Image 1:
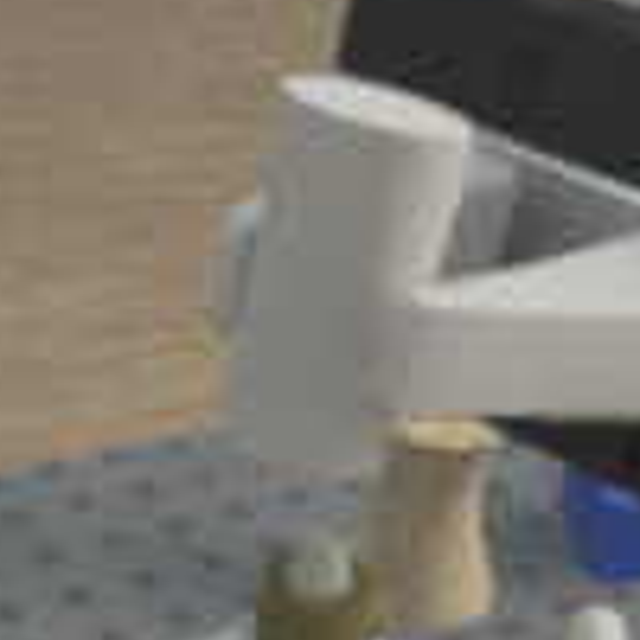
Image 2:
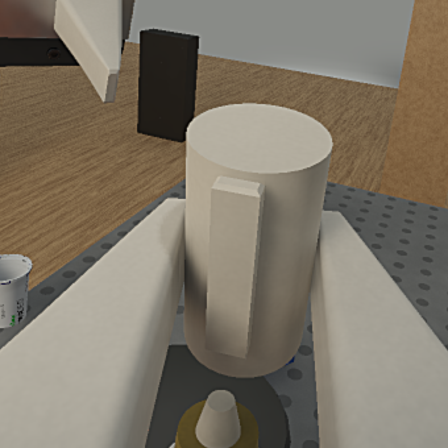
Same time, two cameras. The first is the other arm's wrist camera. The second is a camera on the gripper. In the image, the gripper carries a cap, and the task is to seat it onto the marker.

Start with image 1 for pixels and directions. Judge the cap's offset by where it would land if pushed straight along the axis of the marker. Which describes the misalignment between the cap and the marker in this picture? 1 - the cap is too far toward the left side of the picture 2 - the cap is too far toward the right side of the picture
1

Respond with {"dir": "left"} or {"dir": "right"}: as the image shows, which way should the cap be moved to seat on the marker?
{"dir": "right"}

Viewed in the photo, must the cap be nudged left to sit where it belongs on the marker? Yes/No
No

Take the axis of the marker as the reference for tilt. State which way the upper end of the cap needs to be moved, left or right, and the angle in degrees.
Left, 6 degrees

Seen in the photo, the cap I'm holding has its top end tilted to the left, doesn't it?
No

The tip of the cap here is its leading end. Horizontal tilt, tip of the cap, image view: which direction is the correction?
Right

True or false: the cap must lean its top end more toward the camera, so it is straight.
True

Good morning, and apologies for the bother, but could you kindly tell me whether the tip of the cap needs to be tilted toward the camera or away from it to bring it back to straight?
Away

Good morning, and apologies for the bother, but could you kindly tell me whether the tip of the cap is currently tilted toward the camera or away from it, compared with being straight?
Toward

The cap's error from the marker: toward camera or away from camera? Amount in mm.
Toward camera, 0.9 mm.

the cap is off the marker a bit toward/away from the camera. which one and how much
toward, 0.9 mm
